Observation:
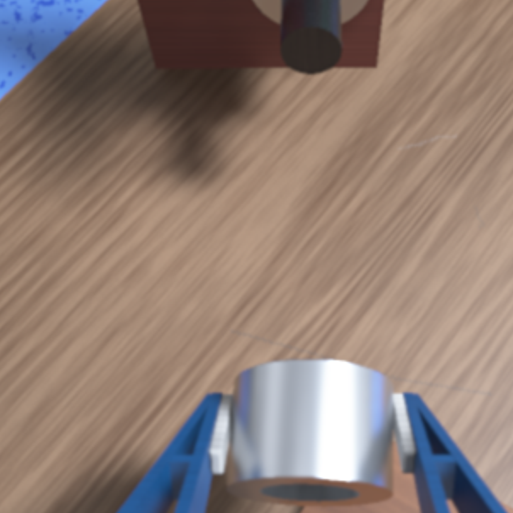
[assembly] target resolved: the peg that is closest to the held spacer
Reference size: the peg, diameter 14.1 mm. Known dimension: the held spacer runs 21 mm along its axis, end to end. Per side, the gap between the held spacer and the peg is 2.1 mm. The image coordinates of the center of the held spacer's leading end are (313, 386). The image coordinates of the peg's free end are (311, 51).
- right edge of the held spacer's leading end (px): (393, 388)
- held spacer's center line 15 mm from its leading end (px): (310, 463)
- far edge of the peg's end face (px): (311, 74)
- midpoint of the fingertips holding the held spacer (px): (312, 403)
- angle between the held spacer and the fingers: 45°
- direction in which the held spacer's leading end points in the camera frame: [0.03, -0.95, 0.30]
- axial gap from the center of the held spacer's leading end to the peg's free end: 80.9 mm
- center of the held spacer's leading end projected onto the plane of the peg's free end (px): (311, 52)
